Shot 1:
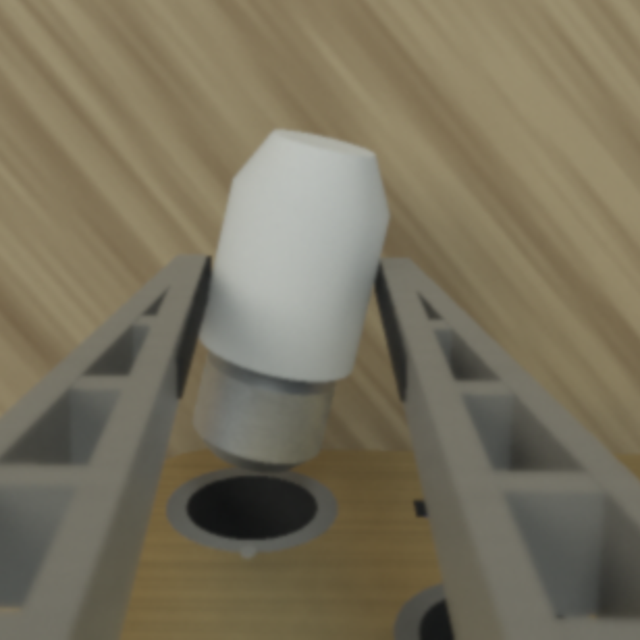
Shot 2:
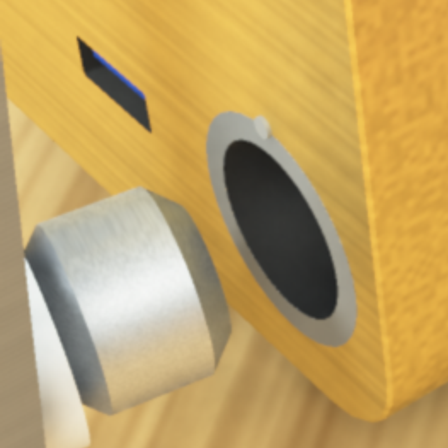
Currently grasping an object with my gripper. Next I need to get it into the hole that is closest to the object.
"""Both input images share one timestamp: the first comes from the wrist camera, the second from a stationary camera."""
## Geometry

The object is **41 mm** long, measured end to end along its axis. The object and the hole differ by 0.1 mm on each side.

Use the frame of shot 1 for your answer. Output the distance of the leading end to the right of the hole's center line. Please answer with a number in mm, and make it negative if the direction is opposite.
0
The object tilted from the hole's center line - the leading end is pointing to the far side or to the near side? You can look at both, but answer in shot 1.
Near side
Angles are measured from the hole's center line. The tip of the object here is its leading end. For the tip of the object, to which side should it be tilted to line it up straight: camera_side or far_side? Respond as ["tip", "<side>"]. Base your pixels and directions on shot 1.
["tip", "far_side"]
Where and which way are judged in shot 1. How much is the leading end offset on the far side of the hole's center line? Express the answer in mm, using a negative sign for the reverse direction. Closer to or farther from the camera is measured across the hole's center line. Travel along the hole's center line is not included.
0
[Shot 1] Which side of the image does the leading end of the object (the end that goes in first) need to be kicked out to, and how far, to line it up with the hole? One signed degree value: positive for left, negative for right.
-12°
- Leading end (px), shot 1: (252, 451)
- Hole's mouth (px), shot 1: (252, 506)
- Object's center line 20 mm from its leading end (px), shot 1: (286, 304)
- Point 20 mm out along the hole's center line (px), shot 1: (253, 360)
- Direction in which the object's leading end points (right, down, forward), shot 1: [-0.22, 0.97, 0.12]
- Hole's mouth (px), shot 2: (279, 230)
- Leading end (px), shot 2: (203, 270)
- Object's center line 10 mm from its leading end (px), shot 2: (90, 314)
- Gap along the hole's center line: 8 mm
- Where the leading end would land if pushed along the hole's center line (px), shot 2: (279, 230)
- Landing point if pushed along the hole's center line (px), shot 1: (252, 506)
